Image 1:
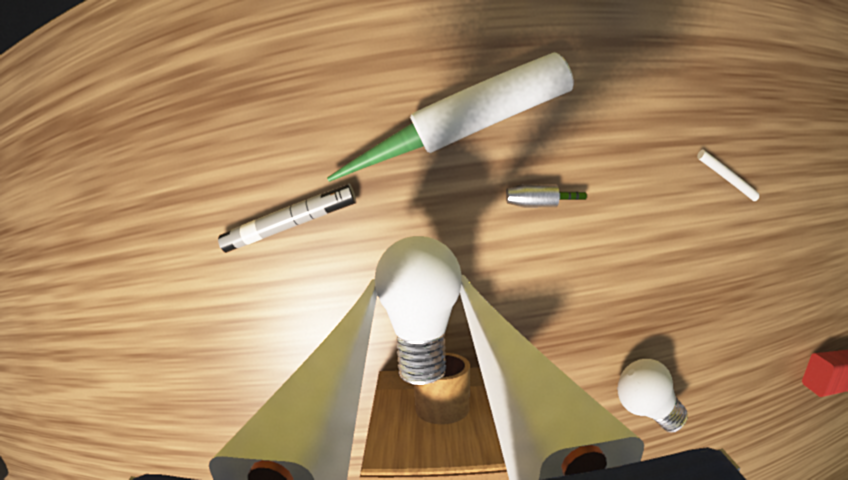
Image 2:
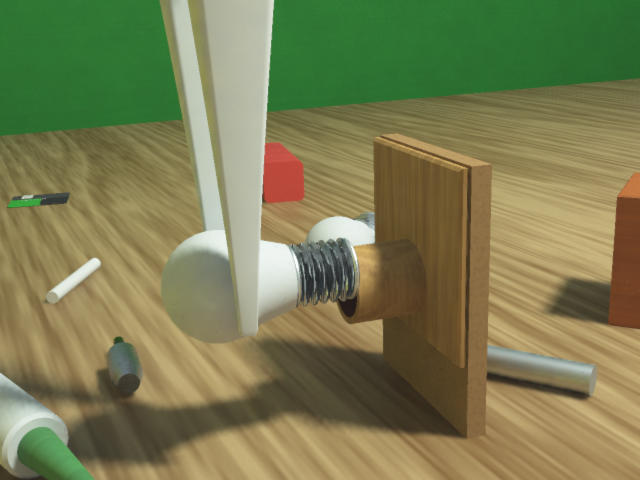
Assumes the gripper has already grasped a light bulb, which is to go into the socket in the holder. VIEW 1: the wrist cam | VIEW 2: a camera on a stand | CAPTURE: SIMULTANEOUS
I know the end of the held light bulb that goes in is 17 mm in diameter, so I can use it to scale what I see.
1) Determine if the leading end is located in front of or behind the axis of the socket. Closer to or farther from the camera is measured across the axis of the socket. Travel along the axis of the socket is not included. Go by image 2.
in front

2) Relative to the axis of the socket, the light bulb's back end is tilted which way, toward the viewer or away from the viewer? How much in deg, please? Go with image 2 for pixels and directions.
0°

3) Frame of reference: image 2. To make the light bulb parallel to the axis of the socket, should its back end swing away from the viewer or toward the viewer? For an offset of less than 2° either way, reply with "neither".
neither

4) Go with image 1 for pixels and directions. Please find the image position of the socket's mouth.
(441, 365)

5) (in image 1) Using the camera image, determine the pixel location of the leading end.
(422, 373)

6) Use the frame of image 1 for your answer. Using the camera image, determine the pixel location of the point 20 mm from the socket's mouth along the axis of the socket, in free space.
(440, 316)

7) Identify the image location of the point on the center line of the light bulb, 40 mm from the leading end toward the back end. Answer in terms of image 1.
(417, 265)

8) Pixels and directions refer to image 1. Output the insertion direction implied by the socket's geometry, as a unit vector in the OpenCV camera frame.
[0.04, 0.97, 0.24]

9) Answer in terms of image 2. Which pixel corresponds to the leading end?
(349, 268)

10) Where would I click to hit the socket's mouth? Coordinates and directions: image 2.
(345, 285)

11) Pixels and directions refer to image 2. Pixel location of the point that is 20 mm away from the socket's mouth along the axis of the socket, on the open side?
(275, 296)

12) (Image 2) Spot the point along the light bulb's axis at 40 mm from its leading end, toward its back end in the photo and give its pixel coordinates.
(199, 289)

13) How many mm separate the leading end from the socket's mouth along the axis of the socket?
1.3 mm

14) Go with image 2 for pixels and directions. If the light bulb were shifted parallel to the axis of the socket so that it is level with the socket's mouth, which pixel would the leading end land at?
(353, 267)

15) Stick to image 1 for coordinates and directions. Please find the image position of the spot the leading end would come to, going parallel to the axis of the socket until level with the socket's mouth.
(422, 376)
